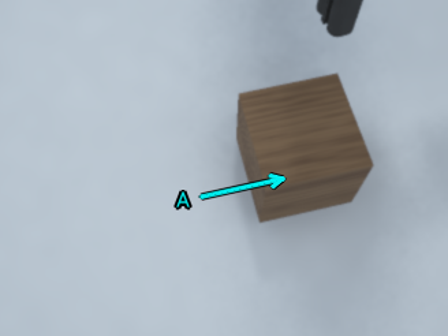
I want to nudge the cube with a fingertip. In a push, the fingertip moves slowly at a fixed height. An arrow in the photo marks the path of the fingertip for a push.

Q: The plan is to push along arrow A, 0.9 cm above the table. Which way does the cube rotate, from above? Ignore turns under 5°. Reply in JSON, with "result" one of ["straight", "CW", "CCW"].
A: {"result": "CCW"}
